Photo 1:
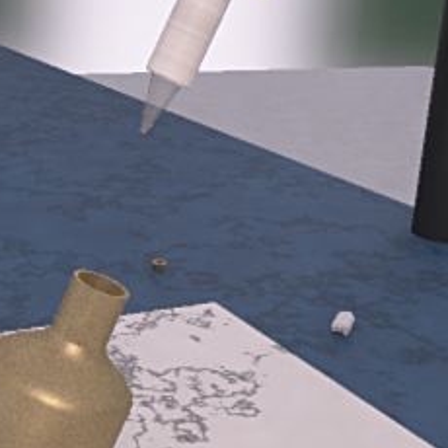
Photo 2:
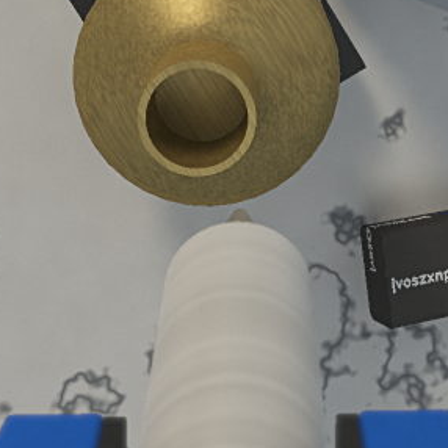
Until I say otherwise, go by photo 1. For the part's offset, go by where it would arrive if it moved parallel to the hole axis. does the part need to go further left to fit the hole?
no
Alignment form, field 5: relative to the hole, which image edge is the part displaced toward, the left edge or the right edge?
Left edge
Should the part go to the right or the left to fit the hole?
It should go to the right.
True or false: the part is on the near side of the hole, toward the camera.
False
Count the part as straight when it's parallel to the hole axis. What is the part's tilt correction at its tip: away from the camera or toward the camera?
The tip needs 6° away from the camera.
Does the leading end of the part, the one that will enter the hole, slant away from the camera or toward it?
toward
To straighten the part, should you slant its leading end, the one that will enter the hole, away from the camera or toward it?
away
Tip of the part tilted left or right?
Left
